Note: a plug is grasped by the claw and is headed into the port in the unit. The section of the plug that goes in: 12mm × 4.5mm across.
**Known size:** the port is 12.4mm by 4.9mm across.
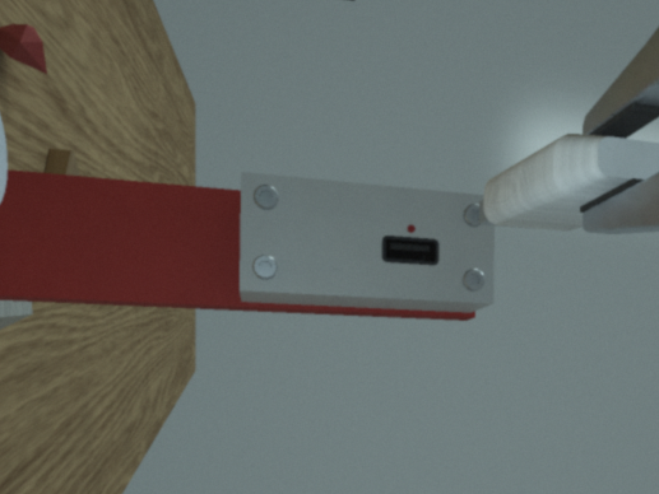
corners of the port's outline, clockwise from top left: [385, 238], [435, 242], [435, 262], [385, 258]
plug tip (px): [507, 215]
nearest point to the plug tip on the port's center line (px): [451, 211]
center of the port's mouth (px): [410, 250]
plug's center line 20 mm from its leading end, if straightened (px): [545, 187]
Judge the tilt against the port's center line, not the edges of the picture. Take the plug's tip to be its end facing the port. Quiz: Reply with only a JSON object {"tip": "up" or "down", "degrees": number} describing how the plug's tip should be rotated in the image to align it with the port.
{"tip": "down", "degrees": 4}
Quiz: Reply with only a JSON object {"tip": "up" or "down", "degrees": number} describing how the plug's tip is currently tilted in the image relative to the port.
{"tip": "up", "degrees": 4}
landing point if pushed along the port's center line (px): [455, 253]
